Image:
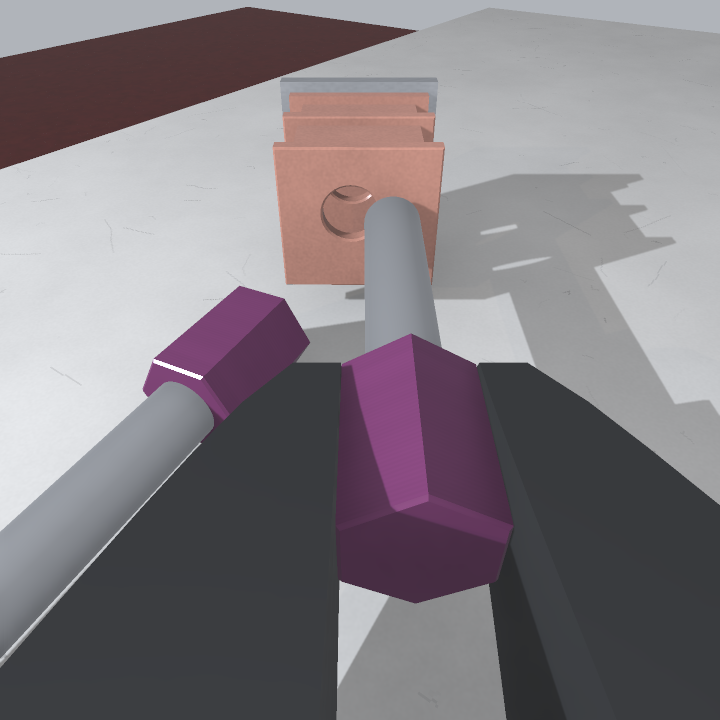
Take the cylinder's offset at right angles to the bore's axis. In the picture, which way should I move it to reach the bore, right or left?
left
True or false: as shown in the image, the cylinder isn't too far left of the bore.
True
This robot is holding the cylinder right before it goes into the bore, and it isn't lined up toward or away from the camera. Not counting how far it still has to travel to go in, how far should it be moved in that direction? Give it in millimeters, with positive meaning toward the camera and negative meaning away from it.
+2 mm
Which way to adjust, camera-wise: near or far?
Near.
